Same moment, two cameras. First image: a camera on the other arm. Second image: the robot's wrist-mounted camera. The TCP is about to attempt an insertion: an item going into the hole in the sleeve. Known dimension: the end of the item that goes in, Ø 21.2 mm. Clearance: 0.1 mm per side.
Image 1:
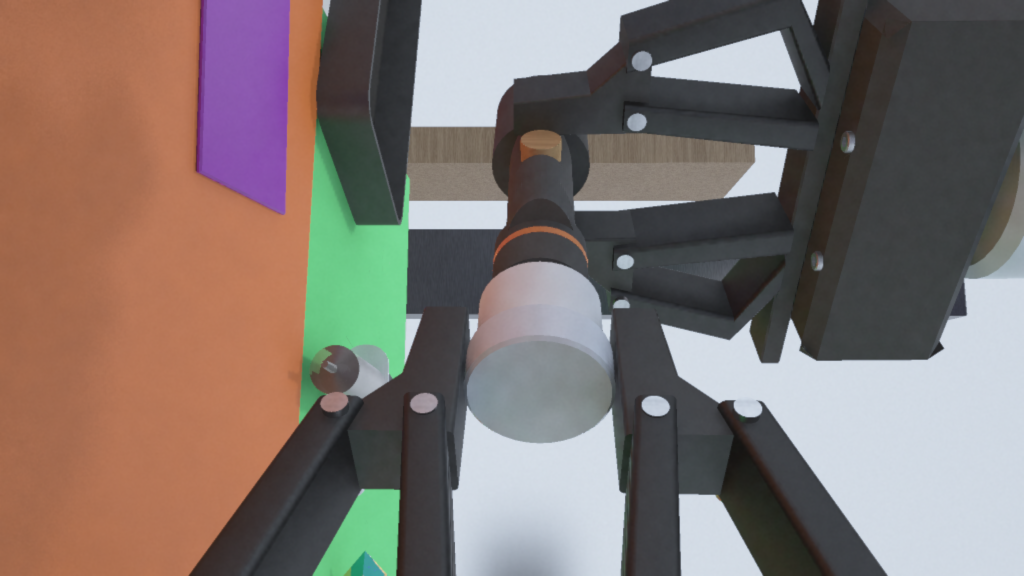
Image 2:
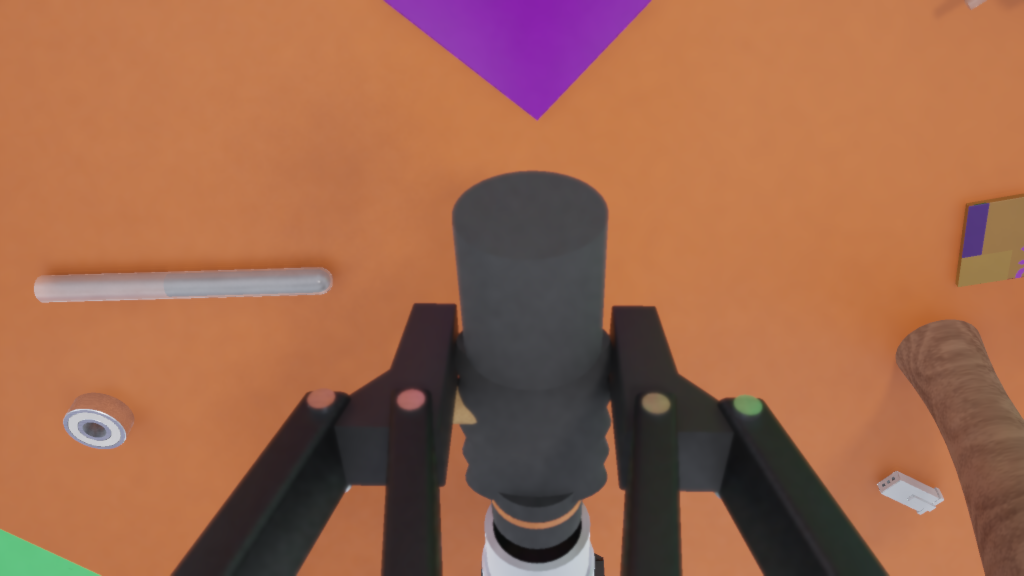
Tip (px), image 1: (540, 295)
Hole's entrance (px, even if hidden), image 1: (539, 310)
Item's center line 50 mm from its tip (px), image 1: (540, 177)
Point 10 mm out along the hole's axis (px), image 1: (540, 281)
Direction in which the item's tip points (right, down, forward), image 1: [-0.03, 0.62, -0.79]
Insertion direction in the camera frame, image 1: [-0.03, 0.62, -0.79]
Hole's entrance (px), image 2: (537, 523)
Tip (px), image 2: (537, 511)
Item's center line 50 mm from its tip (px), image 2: (533, 360)
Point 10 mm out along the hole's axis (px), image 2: (536, 498)
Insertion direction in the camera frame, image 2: [0.03, 0.77, 0.64]
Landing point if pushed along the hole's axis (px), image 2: (537, 523)
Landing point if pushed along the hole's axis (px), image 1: (540, 310)
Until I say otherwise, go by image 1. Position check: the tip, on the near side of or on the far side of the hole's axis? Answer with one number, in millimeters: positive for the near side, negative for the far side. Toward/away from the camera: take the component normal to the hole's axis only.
0.0
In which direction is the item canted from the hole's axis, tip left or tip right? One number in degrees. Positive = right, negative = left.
0
